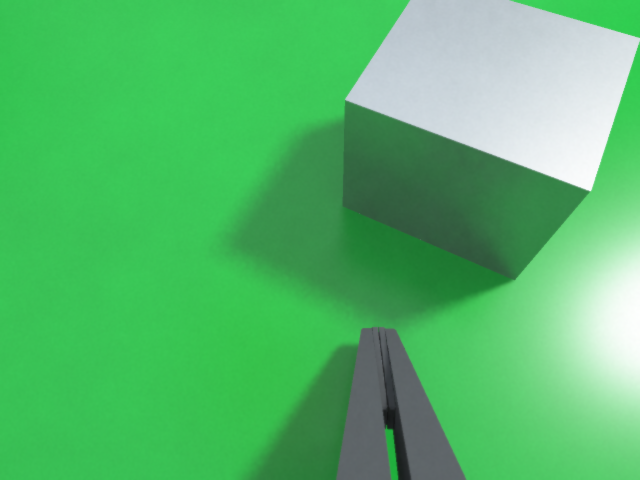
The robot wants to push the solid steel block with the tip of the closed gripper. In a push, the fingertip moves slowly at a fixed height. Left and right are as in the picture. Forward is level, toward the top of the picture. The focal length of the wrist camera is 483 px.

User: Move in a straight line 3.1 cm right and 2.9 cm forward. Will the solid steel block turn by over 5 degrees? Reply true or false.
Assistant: true
